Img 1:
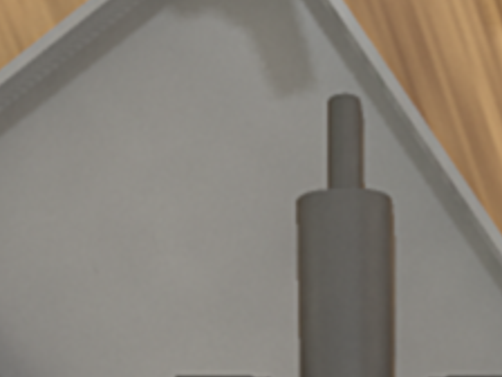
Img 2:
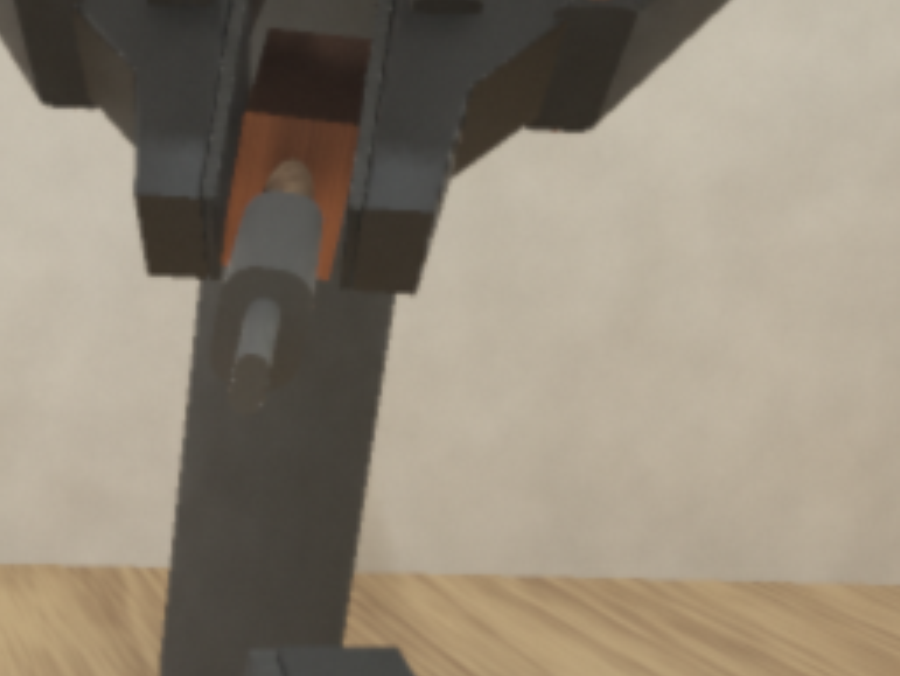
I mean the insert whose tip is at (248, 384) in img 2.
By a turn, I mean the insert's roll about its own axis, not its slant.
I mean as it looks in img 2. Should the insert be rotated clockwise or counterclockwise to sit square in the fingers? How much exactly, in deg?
counterclockwise, 5°
